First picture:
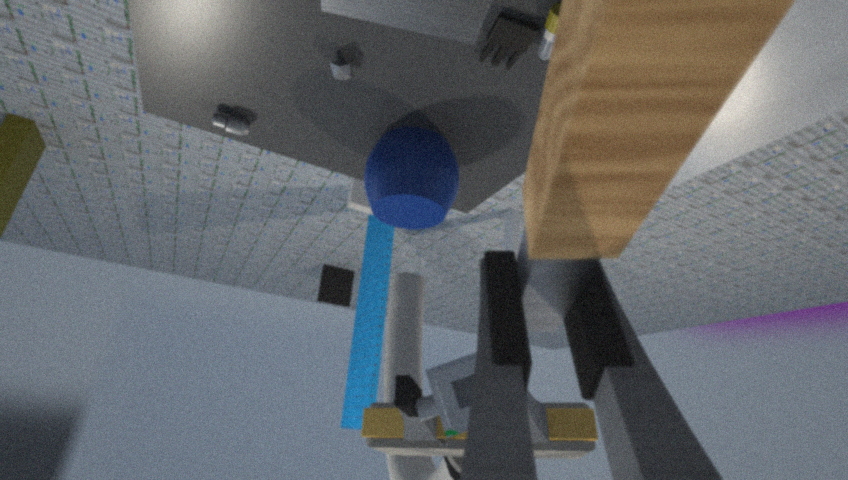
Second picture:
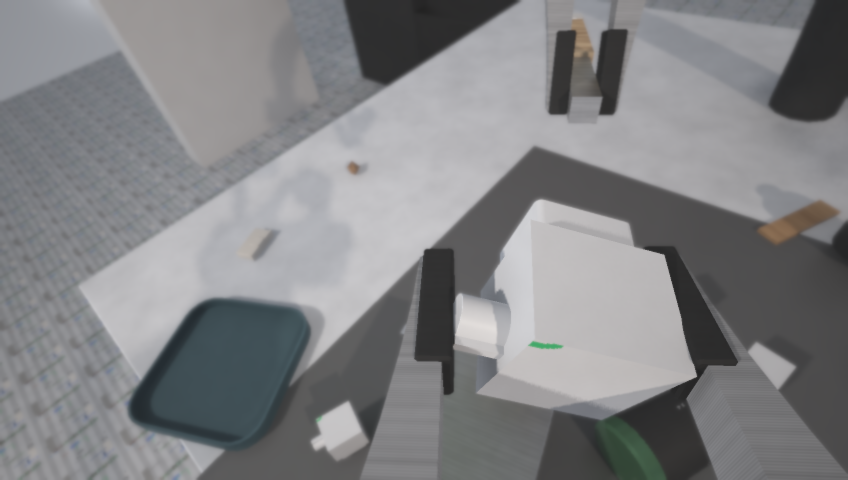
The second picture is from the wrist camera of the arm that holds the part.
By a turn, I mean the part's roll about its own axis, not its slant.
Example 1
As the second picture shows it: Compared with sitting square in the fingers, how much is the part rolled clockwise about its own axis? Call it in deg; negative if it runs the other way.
18
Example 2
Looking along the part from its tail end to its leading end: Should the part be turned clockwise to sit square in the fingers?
no
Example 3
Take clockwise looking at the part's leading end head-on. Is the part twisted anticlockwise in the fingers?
yes
